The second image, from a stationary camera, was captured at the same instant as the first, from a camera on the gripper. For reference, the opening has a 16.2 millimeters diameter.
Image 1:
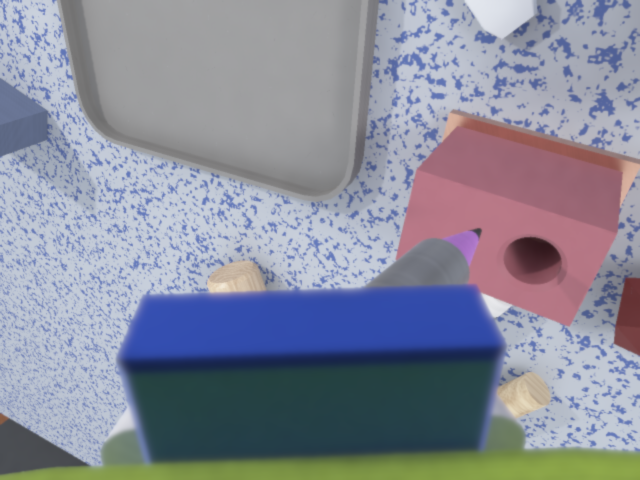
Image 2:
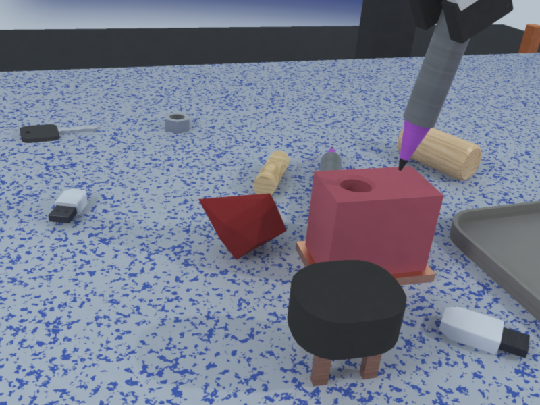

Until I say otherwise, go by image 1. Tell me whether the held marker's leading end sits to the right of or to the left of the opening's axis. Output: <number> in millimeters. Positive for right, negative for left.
-16.3

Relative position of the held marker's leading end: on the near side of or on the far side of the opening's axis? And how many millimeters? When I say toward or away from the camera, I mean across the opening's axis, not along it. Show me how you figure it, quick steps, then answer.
Image 1: leading end at (479, 230), opening at (531, 263)
Image 2: leading end at (399, 170), opening at (356, 183)
Let g be the gap along the axis, d the offset away from image 1's camera, and s the offset to the right in image 1
s ≈ -16.3 mm
In image 1 it looks -4.7 mm out along the axis: 0.52 g + 0.85 d + 0.08 s = -4.7
In image 2 it looks 9.6 mm out along the axis: 0.9 g + 0.39 d - 0.18 s = 9.6
Solving: g = 12.4 mm, d = -11.6 mm
So: 11.6 mm to the near side

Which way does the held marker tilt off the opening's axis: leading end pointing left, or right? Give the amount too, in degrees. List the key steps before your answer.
Leading end at (479, 230)
30 mm back along its center line: (431, 274)
If it were straight, that would be at (448, 288)
The difference has a component of 20.4 px left
At about 4.44 px/mm, that's 20.4 / 4.44 = 4.6 mm
Its tail end leans asin(4.6 / 30) = 9° that way, so its leading end points right
So: 9° right

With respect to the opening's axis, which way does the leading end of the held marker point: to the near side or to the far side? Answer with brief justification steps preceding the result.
Leading end at (479, 230)
30 mm back along its center line: (431, 274)
If it were straight, that would be at (448, 288)
The difference has a component of 4.7 px to the near side
At about 3.5 px/mm, that's 4.7 / 3.5 = 1.3 mm
Its tail end leans asin(1.3 / 30) = 2° that way, so its leading end points to the far side
So: far side
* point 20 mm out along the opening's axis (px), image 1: (518, 300)
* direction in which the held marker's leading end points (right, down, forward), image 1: [0.59, -0.36, 0.72]
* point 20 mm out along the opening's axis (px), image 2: (362, 146)
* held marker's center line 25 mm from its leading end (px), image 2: (418, 122)
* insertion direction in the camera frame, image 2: [-0.07, 0.88, 0.48]
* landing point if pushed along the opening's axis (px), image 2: (395, 192)
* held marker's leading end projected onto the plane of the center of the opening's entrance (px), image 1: (489, 211)

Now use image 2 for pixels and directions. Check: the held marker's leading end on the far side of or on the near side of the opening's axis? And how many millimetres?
2.8 mm to the near side
